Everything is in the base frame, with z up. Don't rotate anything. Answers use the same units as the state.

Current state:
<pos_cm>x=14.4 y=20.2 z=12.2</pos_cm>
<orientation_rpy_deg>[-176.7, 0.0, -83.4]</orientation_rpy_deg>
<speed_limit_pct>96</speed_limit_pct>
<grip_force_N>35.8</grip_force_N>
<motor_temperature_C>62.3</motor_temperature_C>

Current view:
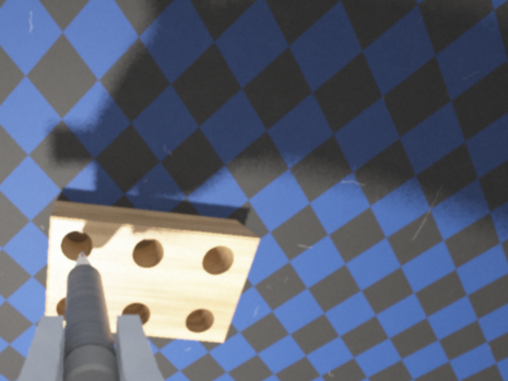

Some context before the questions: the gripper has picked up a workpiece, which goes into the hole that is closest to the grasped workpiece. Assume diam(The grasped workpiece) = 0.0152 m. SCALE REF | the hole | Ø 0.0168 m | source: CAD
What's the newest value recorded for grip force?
35.8 N
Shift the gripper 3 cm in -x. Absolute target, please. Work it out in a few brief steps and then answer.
Now at x=14.4 y=20.2 z=12.2
Move by x=-3.0 y=0.0 z=0.0
x: 14.4 - 3.0 = 11.4
y: 20.2 + 0.0 = 20.2
z: 12.2 + 0.0 = 12.2
Answer: x=11.4 y=20.2 z=12.2
